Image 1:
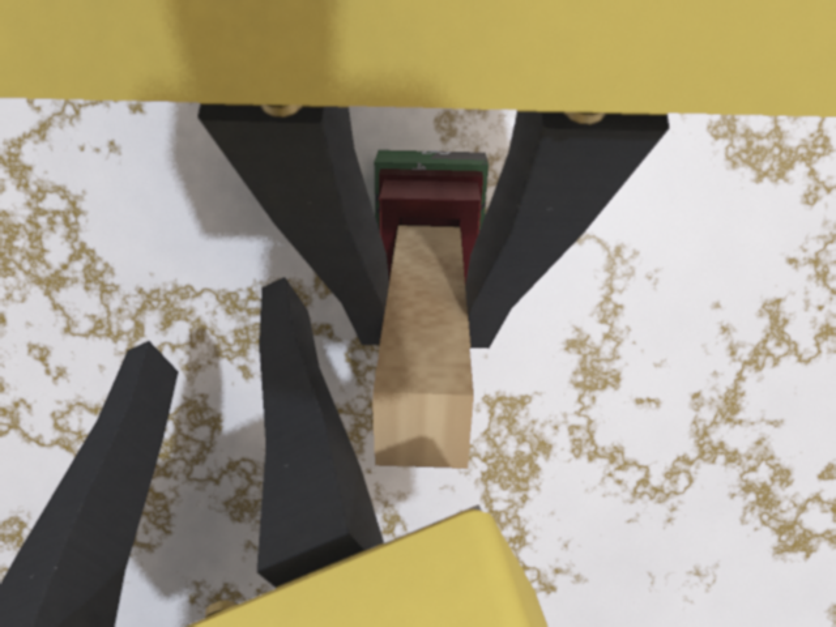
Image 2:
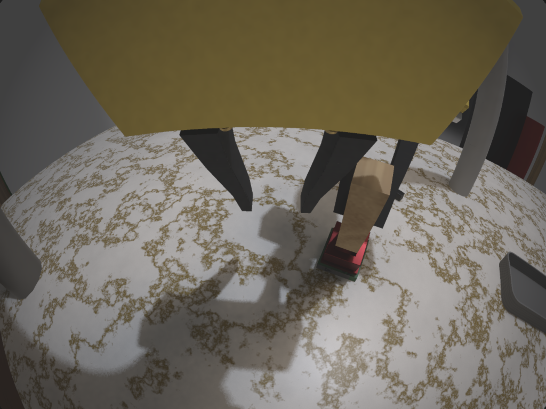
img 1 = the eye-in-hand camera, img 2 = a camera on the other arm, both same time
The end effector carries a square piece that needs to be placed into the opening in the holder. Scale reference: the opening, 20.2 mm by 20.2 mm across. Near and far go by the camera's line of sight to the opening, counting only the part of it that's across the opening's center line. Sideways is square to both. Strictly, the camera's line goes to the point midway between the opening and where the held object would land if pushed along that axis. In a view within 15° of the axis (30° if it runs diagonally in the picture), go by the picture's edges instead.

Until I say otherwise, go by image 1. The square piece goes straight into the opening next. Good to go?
Yes. It's lined up and straight, so push it straight in.
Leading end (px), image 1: (428, 254)
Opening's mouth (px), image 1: (428, 246)
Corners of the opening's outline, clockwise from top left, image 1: (399, 217), (460, 218), (457, 273), (399, 272)
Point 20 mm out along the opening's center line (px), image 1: (428, 272)
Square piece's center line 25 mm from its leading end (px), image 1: (427, 290)
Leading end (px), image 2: (349, 239)
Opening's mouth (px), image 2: (348, 242)
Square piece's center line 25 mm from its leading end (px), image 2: (354, 226)
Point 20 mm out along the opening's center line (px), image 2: (352, 233)
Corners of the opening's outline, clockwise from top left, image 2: (341, 228), (362, 236), (355, 256), (333, 248)
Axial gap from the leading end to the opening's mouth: 8 mm
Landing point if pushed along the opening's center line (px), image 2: (348, 242)
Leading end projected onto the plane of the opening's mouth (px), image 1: (428, 245)
